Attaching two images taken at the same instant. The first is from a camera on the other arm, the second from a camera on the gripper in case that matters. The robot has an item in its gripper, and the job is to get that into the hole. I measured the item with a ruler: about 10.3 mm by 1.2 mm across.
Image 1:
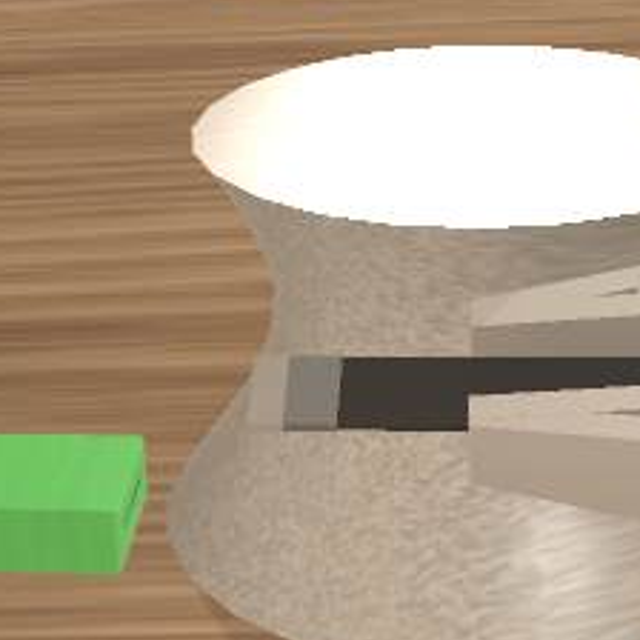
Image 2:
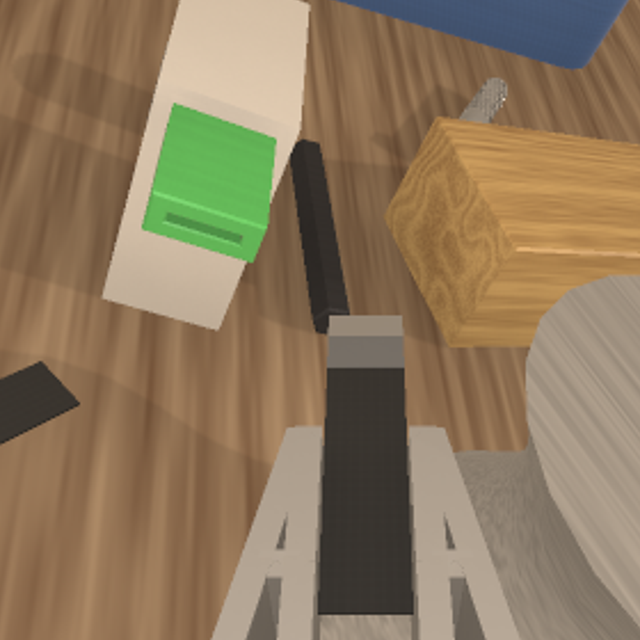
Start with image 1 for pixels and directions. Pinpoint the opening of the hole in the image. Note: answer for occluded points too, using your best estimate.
[133, 503]
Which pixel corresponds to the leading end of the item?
[251, 393]
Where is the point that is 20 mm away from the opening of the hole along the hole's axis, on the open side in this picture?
[328, 507]
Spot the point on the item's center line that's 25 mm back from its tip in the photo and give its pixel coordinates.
[474, 393]
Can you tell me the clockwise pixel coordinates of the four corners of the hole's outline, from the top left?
[141, 471], [142, 485], [125, 536], [124, 522]
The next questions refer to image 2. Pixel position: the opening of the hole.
[204, 229]
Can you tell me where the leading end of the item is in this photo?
[365, 318]
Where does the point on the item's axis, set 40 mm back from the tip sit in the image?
[365, 562]
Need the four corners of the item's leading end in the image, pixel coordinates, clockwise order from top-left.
[329, 315], [402, 315], [402, 321], [329, 321]
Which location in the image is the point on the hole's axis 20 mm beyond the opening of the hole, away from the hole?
[186, 330]
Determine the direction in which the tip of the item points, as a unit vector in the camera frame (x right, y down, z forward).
[0.00, -0.75, 0.66]
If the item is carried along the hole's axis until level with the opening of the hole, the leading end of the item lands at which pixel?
[365, 274]
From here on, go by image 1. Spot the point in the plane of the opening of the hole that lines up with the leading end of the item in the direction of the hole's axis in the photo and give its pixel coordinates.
[168, 392]
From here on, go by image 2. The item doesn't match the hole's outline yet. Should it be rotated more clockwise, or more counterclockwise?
It should be rotated more clockwise.
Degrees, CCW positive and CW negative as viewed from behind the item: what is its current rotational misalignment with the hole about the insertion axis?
23°
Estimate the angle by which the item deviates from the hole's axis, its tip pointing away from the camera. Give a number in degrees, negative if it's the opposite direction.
+1
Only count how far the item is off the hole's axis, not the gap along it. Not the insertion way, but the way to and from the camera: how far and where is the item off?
5.4 mm too far from the camera
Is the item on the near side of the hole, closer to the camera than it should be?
No
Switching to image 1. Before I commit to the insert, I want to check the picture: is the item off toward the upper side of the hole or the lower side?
It's off toward the upper side in the picture.
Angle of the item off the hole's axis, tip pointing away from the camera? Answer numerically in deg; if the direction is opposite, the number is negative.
+1
